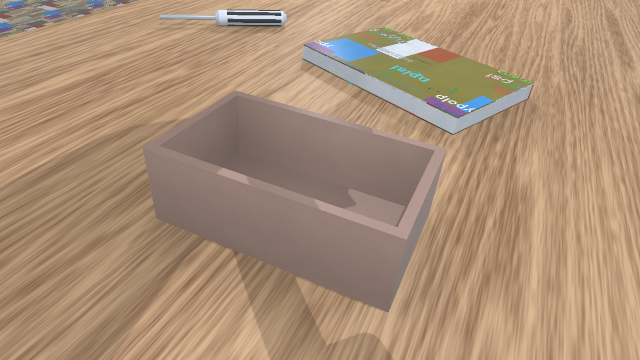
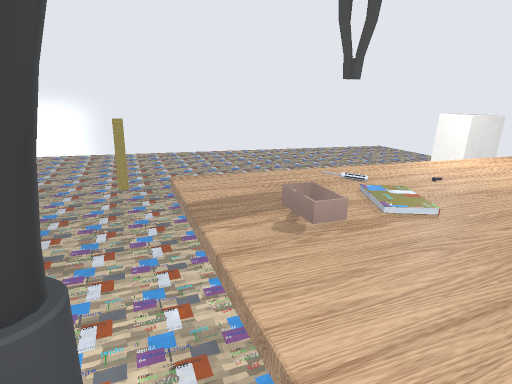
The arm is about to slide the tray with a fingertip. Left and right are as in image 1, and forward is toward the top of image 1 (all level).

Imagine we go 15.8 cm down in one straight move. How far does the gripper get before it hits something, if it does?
All the way
